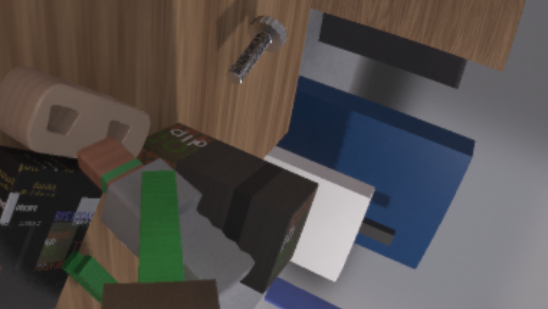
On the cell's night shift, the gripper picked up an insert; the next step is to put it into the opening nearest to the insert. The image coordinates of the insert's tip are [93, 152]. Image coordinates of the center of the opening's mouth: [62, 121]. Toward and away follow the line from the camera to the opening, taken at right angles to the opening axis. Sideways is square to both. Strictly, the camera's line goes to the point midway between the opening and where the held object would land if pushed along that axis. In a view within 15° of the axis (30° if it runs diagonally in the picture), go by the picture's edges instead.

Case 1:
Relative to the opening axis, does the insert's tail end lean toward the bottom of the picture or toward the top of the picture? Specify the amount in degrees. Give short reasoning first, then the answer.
Tip at [93, 152]
50 mm back along its center line: [213, 265]
If it were straight, that would be at [235, 227]
The difference has a component of 44.2 px toward the bottom of the picture
At about 3.8 px/mm, that's 44.2 / 3.8 = 11.6 mm
Its tail end leans asin(11.6 / 50) = 13° that way, so its tip points toward the top of the picture
Final answer: 13° down
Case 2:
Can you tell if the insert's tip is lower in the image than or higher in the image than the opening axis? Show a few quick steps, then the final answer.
Tip at [93, 152], opening at [62, 121]
Gap along the axis ≈ 16.9 mm
Pushed straight in, it lands at [55, 131]
Its miss has a component of 12.4 px toward the bottom of the picture
Scale that way ≈ 3.07 px/mm
Offset = 12.4 / 3.07 = 4.0 mm
Final answer: lower
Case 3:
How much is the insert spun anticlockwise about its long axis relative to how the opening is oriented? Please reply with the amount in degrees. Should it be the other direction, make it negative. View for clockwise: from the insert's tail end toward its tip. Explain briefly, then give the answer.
Across its tip, its midline runs from [75, 160] to [109, 145]
Matched to the opening, that would run from [80, 150] to [105, 154]
So it's rolled about 33° anticlockwise
Final answer: 33
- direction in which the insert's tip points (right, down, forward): [-0.70, -0.54, 0.47]
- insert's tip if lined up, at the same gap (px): [99, 141]
